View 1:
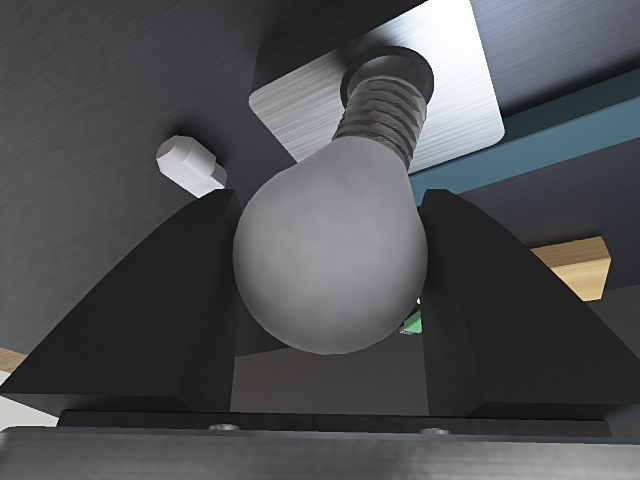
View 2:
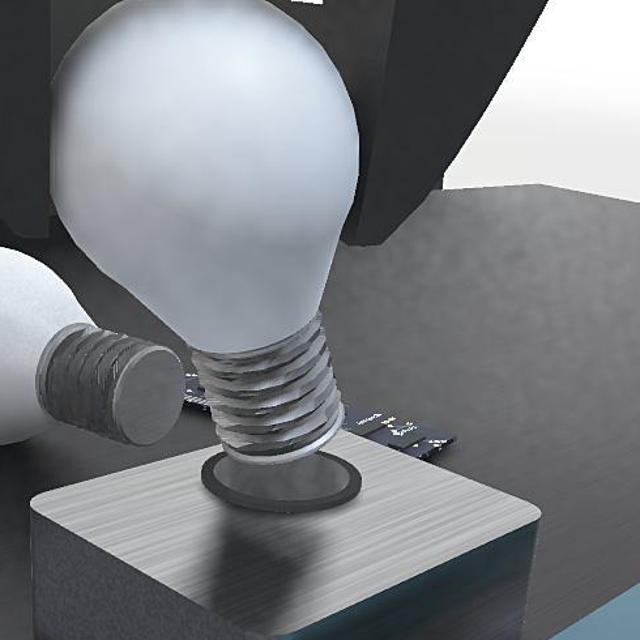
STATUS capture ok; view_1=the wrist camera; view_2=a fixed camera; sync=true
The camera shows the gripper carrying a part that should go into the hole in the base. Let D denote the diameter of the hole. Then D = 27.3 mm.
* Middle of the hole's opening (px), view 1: [386, 91]
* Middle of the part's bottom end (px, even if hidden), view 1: [389, 104]
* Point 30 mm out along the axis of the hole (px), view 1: [394, 154]
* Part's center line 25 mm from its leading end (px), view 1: [366, 163]
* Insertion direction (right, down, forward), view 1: [0.02, -0.83, 0.56]
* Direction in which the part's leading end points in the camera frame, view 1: [0.36, -0.85, 0.39]
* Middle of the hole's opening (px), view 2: [282, 473]
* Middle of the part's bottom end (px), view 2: [283, 429]
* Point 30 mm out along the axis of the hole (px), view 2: [291, 327]
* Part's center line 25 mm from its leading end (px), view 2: [251, 320]
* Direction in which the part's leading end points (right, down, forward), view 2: [0.18, 0.79, 0.59]
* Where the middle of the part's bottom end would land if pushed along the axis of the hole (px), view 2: [280, 470]
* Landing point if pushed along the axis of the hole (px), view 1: [387, 87]

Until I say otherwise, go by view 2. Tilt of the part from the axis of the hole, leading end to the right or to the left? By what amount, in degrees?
Right, 16°

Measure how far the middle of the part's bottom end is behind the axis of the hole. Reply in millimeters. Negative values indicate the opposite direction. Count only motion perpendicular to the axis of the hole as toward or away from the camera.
1.6

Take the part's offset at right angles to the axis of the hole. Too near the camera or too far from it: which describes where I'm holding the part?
Too far from it.

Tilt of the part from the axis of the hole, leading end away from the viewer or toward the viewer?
Away
